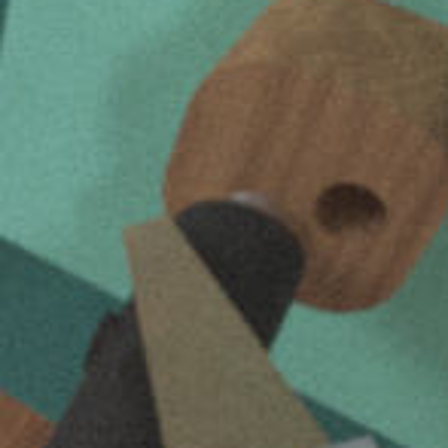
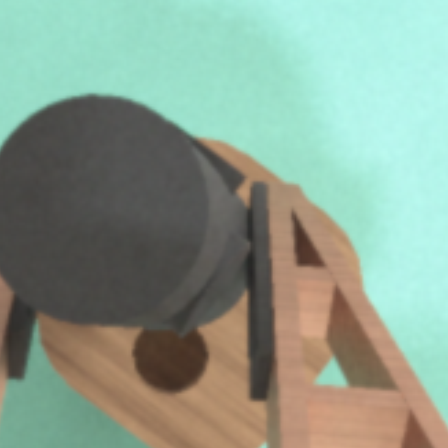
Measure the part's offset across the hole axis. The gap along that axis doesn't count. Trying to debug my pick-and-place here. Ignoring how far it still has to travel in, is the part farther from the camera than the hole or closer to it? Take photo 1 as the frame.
Farther
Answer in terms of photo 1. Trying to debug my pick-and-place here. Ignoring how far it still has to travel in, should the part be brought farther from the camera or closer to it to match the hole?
Closer
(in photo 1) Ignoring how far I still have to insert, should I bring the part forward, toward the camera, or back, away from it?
I should bring it forward.
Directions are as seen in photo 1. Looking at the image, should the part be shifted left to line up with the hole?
No
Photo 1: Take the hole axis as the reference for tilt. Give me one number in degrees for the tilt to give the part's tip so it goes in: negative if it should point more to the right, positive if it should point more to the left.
-5°
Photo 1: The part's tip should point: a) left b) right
b
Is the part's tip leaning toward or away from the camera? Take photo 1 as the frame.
It's leaning toward the camera.
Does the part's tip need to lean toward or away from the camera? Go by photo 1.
It needs to lean away from the camera.
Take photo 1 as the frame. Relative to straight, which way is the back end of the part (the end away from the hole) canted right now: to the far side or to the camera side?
Far side
